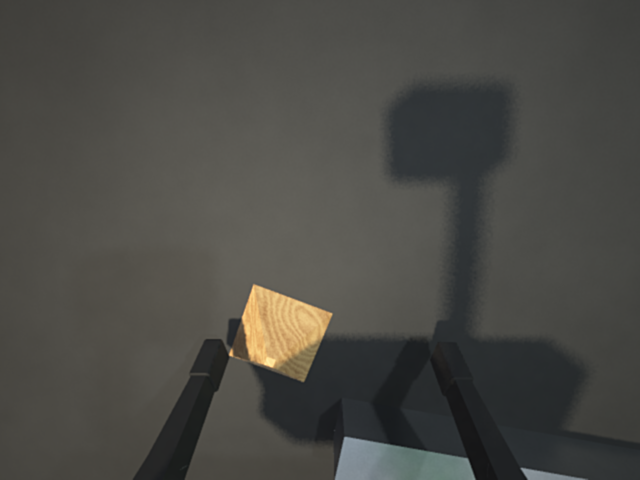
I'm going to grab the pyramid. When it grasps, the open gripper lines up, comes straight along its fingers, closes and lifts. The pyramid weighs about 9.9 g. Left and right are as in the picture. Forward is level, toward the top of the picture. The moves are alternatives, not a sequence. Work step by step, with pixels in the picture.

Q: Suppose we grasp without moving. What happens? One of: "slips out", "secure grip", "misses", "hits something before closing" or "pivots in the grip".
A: Open fingertips: [226, 348] and [433, 351]
Their height above the table: 1.2 cm
Way in: clear.
The fingers overlap it by 1.0 cm from their tips.
They meet a corner or a slope.
That's too steep for friction to hold.
Answer: slips out

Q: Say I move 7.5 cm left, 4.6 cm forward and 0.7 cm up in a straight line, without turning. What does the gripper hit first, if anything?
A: Path of the gripper's tip: [328, 349] to [161, 261]
Height above the table: 1.2 cm to 1.9 cm
Nothing is in the way.
Answer: Nothing
